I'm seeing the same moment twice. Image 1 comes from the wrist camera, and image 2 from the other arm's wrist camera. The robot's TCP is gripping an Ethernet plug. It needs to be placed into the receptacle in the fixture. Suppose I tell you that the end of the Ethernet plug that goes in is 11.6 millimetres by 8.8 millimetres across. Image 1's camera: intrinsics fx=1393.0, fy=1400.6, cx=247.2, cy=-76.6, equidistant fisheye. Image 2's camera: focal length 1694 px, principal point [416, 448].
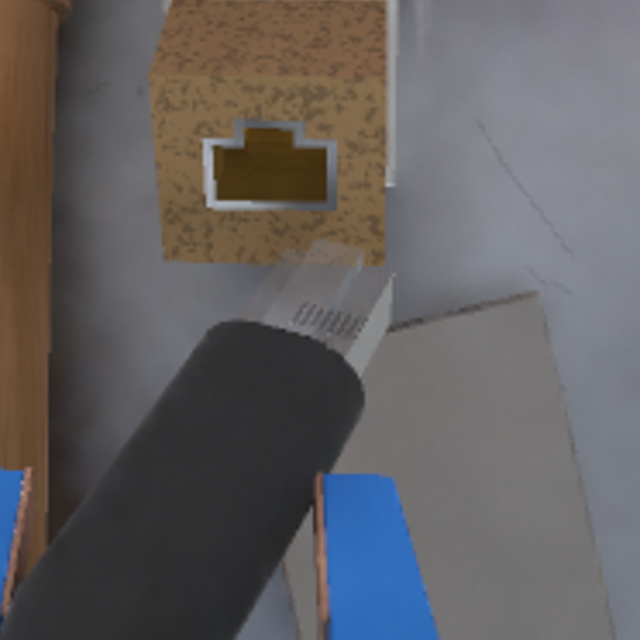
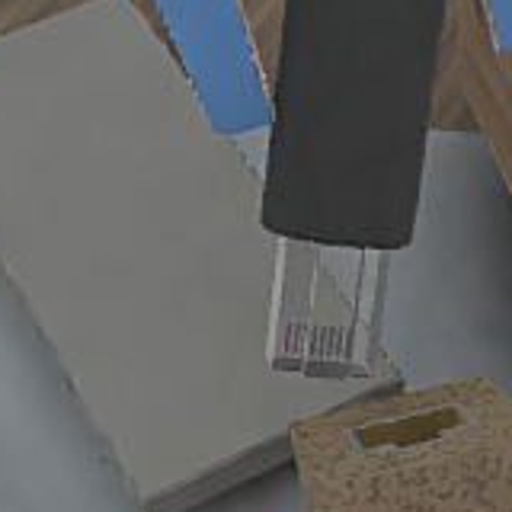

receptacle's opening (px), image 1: [270, 174]
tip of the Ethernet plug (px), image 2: [319, 366]

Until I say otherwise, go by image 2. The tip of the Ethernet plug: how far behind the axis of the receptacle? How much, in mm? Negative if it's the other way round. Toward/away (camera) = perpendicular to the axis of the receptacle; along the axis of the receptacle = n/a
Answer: 8.1
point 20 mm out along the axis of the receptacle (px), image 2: [376, 253]
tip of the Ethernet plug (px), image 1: [339, 283]
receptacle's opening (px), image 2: [409, 427]
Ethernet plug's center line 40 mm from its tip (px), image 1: [165, 557]
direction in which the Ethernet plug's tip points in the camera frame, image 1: [0.41, -0.38, 0.83]
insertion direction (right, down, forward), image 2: [0.18, 0.92, 0.35]
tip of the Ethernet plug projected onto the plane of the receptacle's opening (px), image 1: [341, 247]
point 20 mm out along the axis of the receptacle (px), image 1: [253, 293]

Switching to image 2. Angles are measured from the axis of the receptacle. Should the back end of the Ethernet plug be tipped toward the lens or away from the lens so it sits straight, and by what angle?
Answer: Toward the lens, 3°

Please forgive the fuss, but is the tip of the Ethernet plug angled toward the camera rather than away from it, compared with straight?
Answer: Yes

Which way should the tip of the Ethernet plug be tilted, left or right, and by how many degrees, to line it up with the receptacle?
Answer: Right, 19 degrees

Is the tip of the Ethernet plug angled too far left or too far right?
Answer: Too far left

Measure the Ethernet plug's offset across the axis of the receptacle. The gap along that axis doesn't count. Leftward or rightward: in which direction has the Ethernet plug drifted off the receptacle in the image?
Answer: Leftward

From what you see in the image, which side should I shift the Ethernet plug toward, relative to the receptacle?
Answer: The right
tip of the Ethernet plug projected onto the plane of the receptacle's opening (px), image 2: [330, 419]
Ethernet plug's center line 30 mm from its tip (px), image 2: [353, 99]
